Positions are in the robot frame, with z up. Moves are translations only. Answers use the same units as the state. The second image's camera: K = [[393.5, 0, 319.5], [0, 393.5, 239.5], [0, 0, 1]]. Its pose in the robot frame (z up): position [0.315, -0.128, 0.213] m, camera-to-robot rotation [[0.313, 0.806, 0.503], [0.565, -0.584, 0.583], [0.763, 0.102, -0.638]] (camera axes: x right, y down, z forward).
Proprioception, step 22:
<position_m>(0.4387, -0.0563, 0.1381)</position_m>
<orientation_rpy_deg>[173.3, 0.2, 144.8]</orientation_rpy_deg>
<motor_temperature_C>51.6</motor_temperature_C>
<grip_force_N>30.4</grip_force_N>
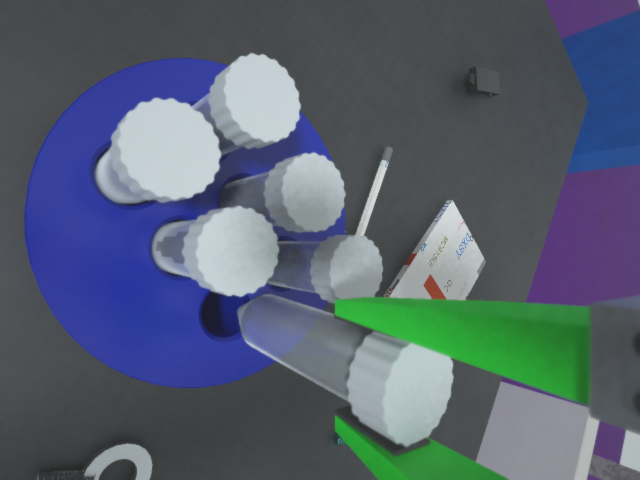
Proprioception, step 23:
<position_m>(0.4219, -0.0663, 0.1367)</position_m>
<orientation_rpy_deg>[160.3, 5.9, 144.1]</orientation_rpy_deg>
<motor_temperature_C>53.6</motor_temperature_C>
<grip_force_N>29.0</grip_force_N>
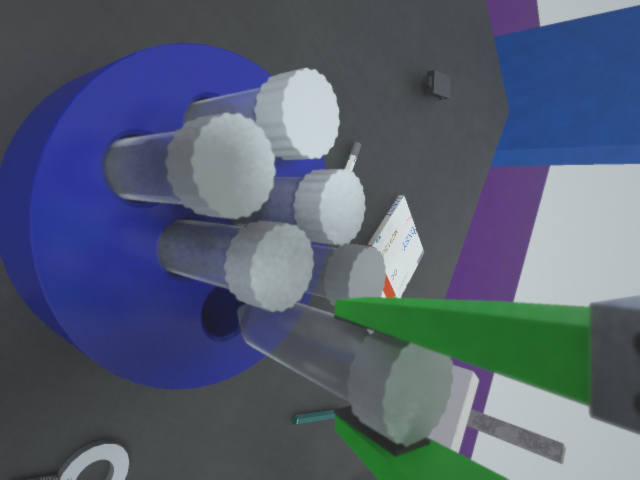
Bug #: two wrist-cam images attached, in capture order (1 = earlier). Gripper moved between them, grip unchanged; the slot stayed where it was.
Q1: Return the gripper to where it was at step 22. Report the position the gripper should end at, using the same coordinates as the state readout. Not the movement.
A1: (0.4387, -0.0563, 0.1381)
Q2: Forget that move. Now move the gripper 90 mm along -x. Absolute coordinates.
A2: (0.3319, -0.0663, 0.1367)
